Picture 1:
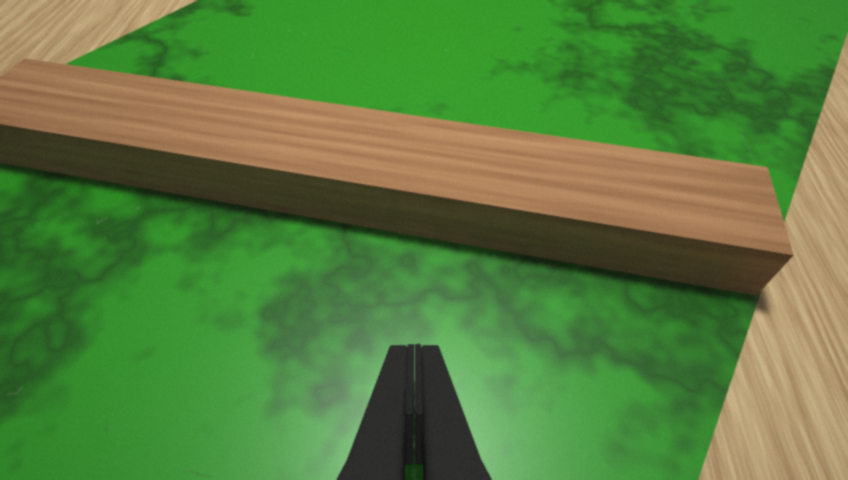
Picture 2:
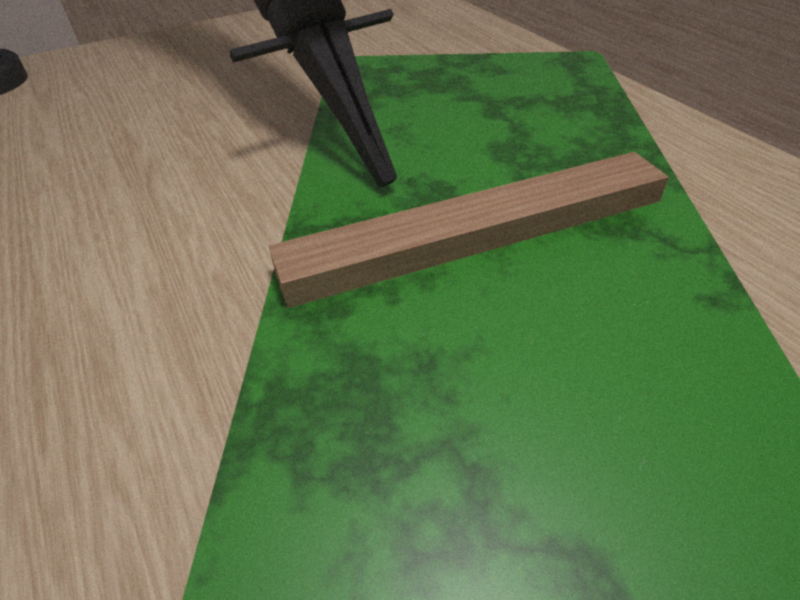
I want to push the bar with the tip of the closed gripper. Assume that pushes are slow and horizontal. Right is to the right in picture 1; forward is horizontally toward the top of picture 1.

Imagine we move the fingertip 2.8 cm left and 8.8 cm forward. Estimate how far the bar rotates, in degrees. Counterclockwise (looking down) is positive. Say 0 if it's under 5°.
0
